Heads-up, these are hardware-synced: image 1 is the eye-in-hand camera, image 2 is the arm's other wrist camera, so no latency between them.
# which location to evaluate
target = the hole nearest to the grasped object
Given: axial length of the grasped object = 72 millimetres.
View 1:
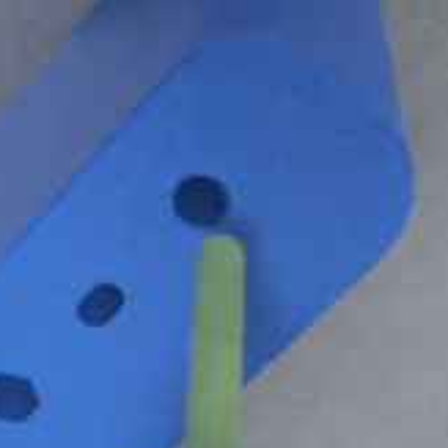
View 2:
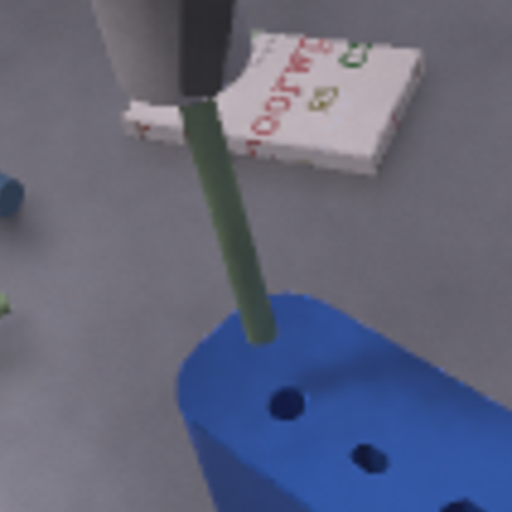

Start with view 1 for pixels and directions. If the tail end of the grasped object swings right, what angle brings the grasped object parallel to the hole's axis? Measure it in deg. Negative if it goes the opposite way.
1.3
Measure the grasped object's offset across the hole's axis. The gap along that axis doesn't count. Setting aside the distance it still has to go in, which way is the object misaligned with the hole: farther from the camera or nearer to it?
Nearer
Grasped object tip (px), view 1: [220, 257]
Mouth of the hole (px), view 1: [199, 203]
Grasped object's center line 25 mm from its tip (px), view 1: [213, 402]
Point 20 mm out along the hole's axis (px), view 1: [197, 304]
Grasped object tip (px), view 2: [261, 333]
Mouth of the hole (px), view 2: [286, 403]
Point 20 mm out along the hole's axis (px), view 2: [262, 313]
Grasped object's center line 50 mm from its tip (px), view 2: [183, 56]
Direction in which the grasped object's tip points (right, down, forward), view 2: [0.26, 0.68, 0.69]
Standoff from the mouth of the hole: 14 mm
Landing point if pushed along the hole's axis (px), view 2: [277, 392]
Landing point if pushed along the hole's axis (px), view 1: [220, 191]
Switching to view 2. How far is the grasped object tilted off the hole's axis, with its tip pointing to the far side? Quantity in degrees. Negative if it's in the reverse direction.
1.3
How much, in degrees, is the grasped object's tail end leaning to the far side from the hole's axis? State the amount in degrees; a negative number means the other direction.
-1.3
